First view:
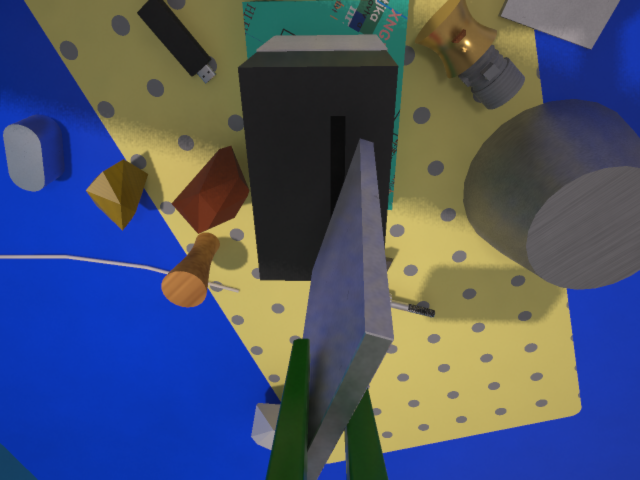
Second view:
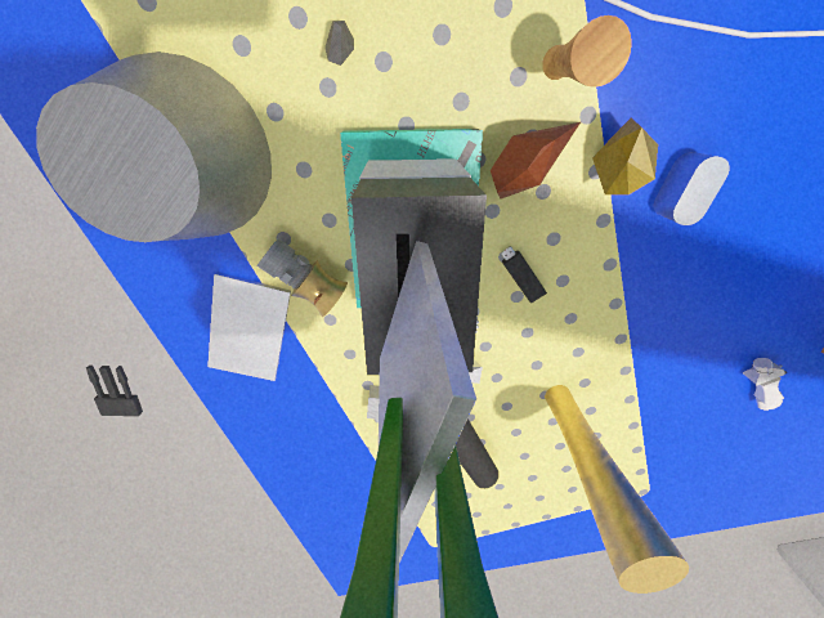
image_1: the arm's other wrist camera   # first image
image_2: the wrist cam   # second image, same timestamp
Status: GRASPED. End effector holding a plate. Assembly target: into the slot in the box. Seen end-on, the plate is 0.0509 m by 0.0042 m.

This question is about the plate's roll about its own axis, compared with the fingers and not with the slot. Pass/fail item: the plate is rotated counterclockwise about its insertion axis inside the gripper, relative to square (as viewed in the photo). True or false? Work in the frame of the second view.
False
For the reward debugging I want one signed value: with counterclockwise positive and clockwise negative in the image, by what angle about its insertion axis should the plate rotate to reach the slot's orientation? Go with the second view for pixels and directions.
17°
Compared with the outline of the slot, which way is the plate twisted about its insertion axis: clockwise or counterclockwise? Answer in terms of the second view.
It's twisted clockwise.
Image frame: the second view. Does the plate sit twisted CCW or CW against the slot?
It sits twisted 17° CW.
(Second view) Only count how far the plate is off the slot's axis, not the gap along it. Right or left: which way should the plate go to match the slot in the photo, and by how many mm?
Right, 0.9 mm
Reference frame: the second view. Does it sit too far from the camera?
No.
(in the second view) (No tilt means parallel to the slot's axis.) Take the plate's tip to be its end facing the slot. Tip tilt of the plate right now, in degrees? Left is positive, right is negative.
+2°
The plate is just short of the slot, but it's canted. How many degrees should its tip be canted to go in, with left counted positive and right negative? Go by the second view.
-2°
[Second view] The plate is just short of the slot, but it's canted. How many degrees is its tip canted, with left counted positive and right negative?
+2°
